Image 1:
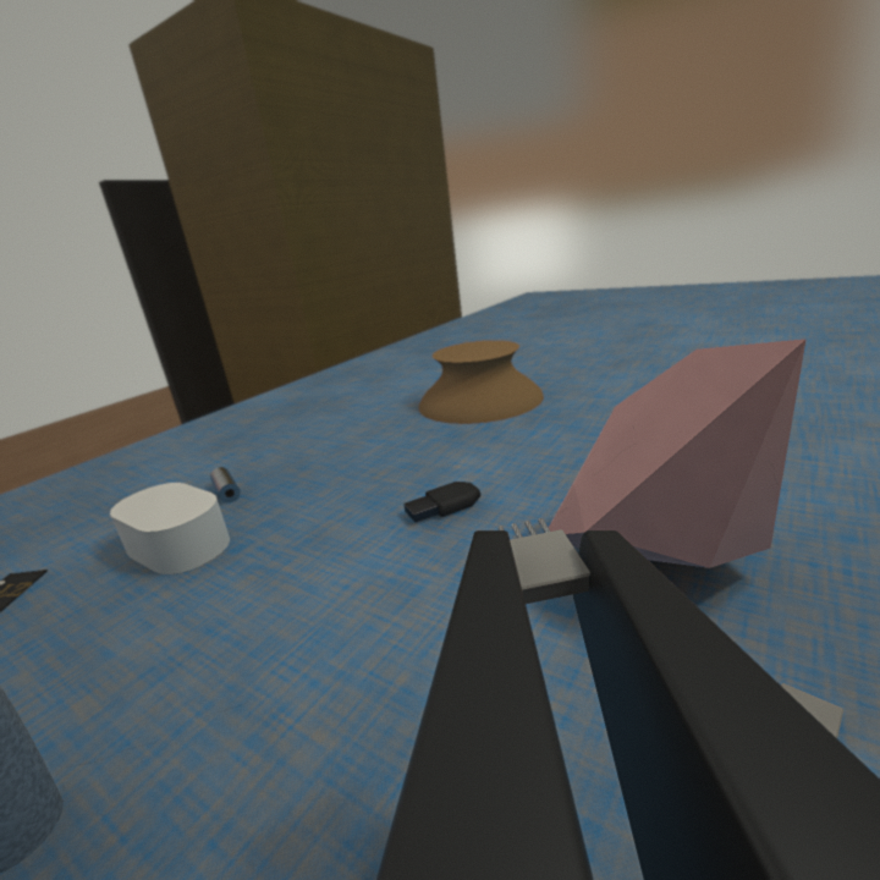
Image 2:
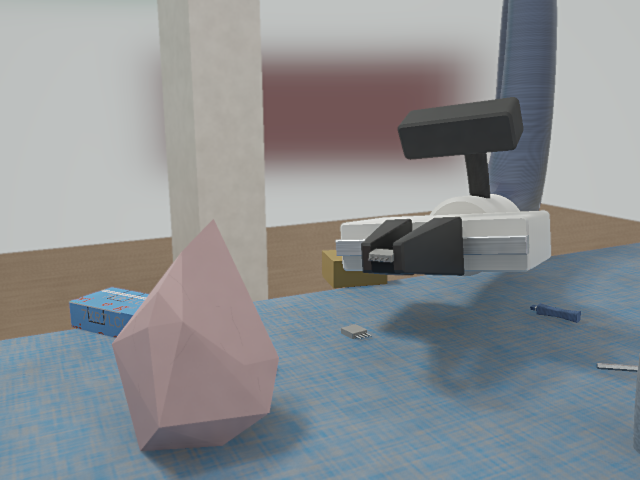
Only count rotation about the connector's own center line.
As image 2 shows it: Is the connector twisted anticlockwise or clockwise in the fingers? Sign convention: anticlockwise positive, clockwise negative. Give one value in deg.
-7
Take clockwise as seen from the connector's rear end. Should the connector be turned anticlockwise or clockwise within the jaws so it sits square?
Clockwise
